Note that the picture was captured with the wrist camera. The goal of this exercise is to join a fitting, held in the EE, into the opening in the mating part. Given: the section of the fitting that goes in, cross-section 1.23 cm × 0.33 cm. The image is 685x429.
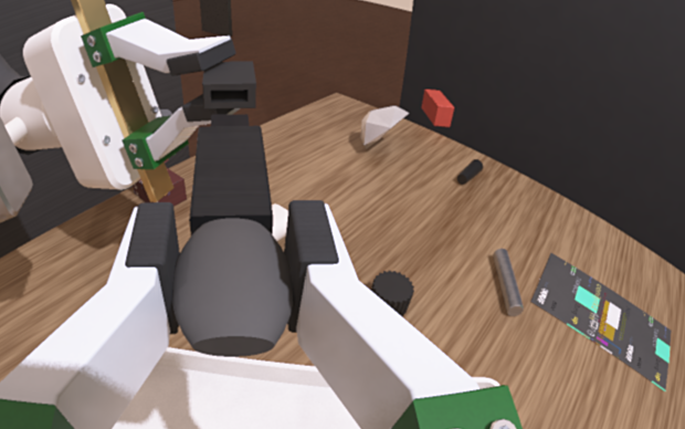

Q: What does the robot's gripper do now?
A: It's lined up and straight, so push it straight in.
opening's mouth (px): [229, 96]
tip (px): [229, 118]
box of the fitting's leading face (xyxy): [212, 114, 247, 122]
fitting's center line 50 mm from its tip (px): [231, 213]
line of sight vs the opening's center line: 24.5°
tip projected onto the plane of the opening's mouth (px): [229, 96]
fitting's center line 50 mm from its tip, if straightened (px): [231, 213]
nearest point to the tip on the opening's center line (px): [229, 118]
